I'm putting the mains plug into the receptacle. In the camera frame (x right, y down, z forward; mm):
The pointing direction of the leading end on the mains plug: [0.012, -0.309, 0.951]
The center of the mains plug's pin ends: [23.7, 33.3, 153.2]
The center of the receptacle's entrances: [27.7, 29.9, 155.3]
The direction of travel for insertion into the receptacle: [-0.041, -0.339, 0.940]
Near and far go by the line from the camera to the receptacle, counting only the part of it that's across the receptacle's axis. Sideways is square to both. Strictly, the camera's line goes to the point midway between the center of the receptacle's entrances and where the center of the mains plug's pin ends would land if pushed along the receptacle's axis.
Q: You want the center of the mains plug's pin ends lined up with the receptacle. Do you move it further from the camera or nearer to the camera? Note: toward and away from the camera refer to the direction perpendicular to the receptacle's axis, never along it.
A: Nearer
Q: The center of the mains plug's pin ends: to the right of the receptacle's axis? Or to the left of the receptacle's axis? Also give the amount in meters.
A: Left, 0.0048 m
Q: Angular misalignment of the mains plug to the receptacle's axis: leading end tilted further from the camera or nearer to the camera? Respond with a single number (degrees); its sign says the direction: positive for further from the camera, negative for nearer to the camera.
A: +3
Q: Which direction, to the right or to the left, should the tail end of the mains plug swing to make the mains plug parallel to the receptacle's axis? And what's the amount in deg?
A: Right, 2°
